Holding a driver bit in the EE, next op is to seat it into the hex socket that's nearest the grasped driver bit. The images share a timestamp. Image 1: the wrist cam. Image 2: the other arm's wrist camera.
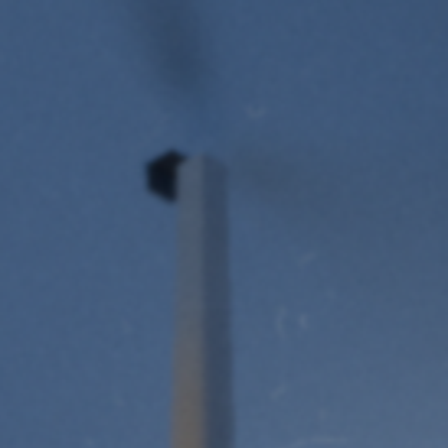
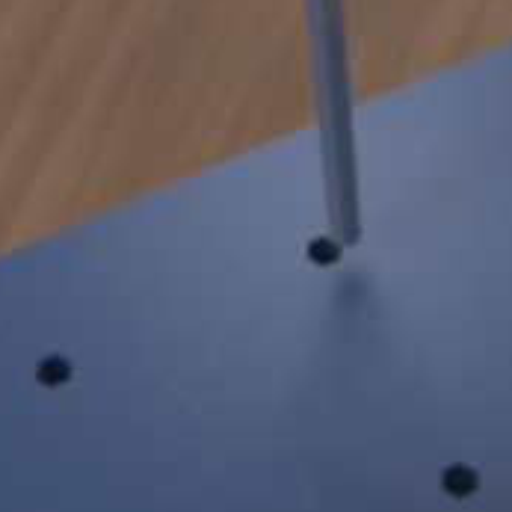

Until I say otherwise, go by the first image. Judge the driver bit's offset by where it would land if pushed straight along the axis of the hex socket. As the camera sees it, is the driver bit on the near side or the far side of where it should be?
the near side
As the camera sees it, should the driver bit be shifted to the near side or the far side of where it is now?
the far side
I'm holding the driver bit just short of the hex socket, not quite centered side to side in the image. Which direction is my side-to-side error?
Rightward.
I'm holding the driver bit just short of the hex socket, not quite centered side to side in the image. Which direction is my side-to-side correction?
Leftward.
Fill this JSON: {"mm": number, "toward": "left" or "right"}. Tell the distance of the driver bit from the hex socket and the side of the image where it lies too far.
{"mm": 1.8, "toward": "right"}
